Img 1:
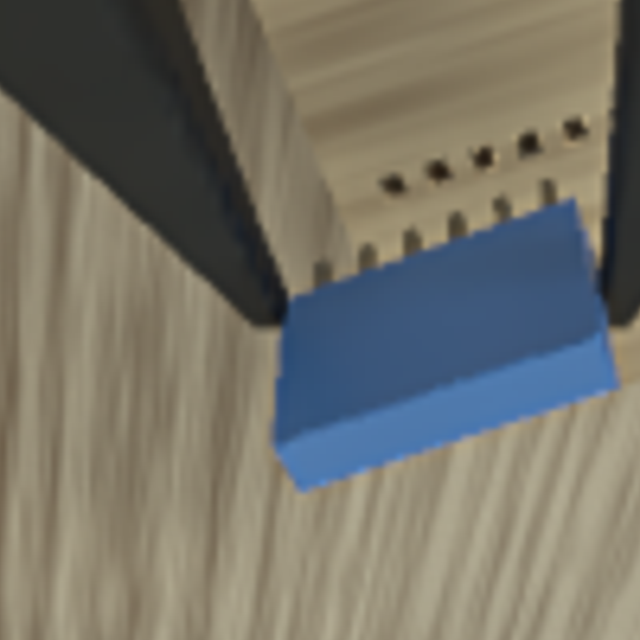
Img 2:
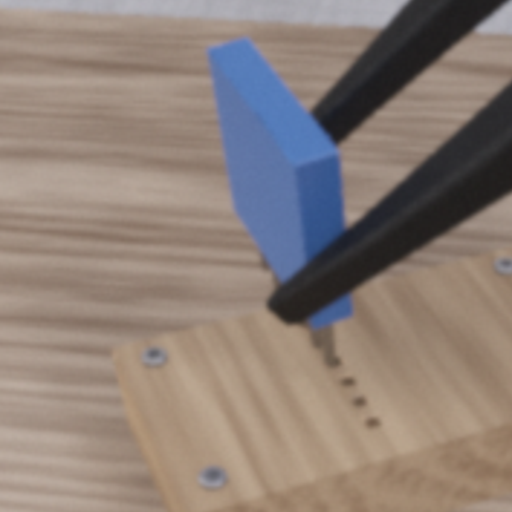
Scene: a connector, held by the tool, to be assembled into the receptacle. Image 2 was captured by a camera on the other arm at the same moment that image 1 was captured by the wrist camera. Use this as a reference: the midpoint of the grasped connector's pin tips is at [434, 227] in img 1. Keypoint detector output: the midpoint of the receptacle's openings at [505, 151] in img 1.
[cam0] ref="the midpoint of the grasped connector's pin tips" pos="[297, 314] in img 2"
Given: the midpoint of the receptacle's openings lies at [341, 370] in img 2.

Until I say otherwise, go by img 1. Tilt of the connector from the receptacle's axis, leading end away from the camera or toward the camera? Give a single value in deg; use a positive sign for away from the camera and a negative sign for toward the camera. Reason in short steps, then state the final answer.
If it were straight, the connector would be seen about 25° from end-on
It's seen about 28° from end-on
Its rear end leans 28 - 25 = 3° away from the camera, so its leading end points toward the camera
Answer: -3
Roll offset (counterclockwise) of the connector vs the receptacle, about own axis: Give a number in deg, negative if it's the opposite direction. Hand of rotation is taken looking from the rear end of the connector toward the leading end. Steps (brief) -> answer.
Across its leading end, its midline runs from [317, 268] to [554, 184]
Matched to the receptacle, that would run from [316, 265] to [556, 188]
So it's rolled about 2° counterclockwise
Answer: 2
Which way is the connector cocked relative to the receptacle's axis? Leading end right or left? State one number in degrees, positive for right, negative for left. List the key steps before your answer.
Leading end at [434, 227]
30 mm back along its center line: [443, 382]
If it were straight, that would be at [425, 369]
The difference has a component of 18.4 px right
At about 10.82 px/mm, that's 18.4 / 10.82 = 1.7 mm
Its rear end leans asin(1.7 / 30) = 3° that way, so its leading end points left
Answer: -3
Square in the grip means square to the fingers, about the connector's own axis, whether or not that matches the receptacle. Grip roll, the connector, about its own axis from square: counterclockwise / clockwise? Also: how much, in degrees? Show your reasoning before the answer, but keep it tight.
Across its leading end, its midline runs from [317, 268] to [554, 184]
Square in the fingers, that would run from [307, 231] to [561, 222]
So it's rolled about 19° counterclockwise
Answer: Counterclockwise, 19°
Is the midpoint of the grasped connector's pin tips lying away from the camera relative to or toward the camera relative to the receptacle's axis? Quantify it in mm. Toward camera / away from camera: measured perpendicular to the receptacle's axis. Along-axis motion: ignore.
Away, 6.4 mm
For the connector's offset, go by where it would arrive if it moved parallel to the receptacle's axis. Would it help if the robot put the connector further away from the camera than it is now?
No
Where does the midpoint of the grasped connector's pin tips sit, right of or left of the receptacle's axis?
Left
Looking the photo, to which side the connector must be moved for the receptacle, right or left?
Right
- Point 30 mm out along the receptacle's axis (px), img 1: [506, 282]
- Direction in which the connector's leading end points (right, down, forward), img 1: [-0.07, -0.67, 0.74]
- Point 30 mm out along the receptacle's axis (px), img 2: [334, 194]
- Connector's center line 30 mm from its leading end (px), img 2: [274, 136]
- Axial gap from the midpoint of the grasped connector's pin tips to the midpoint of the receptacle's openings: 5.4 mm
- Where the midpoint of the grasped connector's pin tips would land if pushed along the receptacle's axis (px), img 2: [299, 342]
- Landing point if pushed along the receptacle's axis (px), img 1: [436, 205]
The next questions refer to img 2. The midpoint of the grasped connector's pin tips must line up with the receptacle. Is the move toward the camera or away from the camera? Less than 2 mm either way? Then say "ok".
Toward
